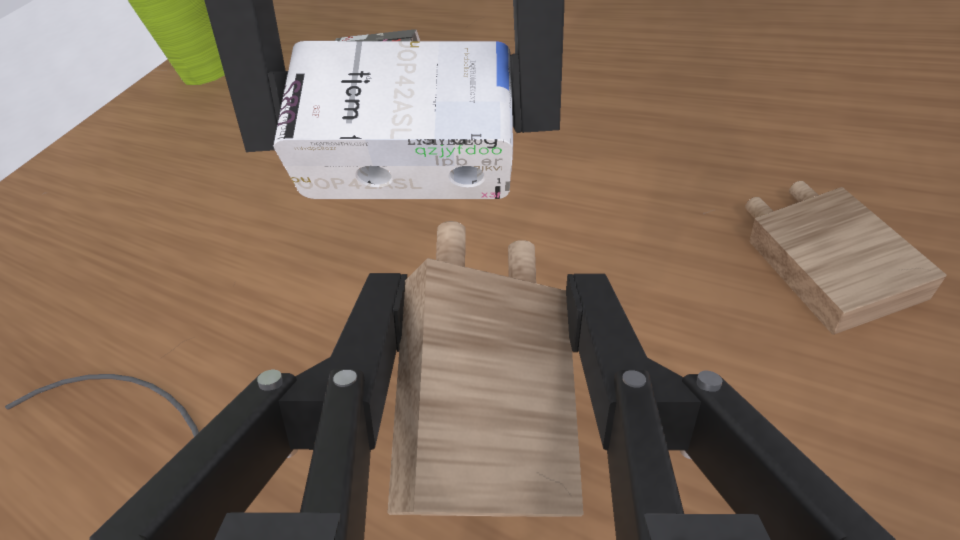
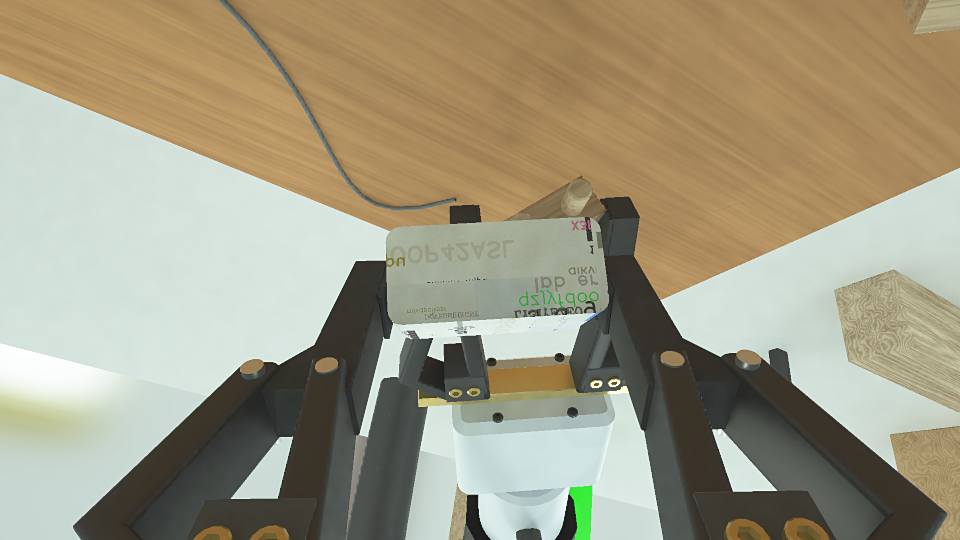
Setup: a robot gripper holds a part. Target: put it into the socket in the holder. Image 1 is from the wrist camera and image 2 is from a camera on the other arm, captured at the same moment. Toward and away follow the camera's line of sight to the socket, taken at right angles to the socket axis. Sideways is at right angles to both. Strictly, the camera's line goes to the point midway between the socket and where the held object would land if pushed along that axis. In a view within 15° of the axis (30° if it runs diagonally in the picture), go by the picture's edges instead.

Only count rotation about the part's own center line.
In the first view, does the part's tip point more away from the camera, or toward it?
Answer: Away
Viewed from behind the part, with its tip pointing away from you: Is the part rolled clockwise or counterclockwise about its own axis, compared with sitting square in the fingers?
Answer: Clockwise
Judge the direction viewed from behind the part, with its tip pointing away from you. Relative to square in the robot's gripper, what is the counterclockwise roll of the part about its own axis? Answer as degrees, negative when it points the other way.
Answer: -28
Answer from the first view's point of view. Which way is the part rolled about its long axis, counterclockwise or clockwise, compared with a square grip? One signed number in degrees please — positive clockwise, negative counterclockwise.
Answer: 28
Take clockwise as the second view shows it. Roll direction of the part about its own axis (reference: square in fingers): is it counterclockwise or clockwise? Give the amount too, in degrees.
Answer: 28 degrees counterclockwise
